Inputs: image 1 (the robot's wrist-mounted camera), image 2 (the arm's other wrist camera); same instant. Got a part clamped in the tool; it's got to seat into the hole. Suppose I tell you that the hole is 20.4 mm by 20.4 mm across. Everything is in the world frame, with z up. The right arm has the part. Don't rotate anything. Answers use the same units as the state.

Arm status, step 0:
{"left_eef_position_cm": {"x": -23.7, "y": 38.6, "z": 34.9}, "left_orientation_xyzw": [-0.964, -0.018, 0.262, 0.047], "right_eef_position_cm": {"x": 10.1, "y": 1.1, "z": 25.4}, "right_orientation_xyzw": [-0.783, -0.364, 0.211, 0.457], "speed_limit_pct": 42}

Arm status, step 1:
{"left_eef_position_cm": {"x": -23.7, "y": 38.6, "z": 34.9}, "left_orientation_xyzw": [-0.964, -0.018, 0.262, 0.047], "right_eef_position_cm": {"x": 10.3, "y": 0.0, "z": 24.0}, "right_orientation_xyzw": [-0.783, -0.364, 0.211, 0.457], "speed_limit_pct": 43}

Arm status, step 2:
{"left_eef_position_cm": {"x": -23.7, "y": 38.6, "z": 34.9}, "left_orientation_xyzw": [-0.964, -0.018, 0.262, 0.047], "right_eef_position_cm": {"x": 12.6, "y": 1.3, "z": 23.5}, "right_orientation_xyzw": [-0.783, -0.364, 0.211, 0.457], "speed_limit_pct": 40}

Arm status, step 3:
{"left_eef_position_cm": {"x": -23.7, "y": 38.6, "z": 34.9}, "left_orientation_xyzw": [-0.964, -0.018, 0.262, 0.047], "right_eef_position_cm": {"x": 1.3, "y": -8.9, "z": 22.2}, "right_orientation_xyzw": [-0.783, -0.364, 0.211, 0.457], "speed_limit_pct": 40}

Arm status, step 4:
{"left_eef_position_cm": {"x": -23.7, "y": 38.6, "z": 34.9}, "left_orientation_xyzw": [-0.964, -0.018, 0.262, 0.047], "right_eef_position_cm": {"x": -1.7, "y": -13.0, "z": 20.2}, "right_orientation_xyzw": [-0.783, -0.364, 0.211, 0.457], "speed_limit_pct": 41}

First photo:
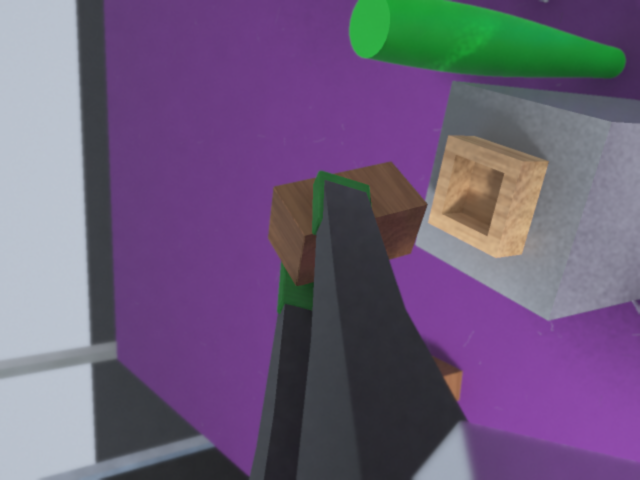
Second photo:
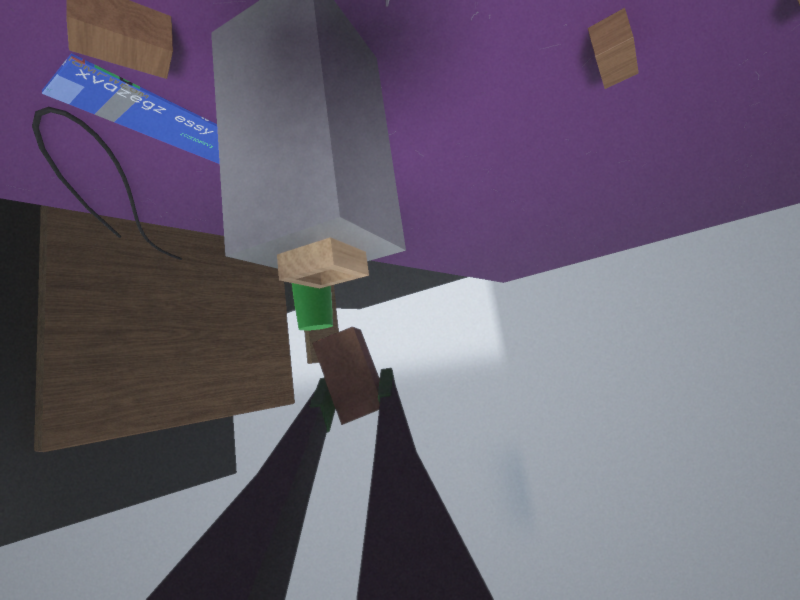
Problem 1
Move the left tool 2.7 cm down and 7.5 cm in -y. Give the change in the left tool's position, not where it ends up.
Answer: {"x": 0.0, "y": -7.5, "z": -2.7}
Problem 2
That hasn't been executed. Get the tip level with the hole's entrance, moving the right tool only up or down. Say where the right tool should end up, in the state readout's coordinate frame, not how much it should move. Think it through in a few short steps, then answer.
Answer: Now at {"x": -1.7, "y": -13.0, "z": 20.2}
Move by {"x": 0.0, "y": 0.0, "z": -2.9}
x: -1.7 + 0.0 = -1.7
y: -13.0 + 0.0 = -13.0
z: 20.2 - 2.9 = 17.3
Answer: {"x": -1.7, "y": -13.0, "z": 17.3}
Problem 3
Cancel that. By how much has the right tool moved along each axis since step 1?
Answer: {"x": -12.0, "y": -13.0, "z": -3.8}
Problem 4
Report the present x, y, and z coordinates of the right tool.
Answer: {"x": -1.7, "y": -13.0, "z": 20.2}
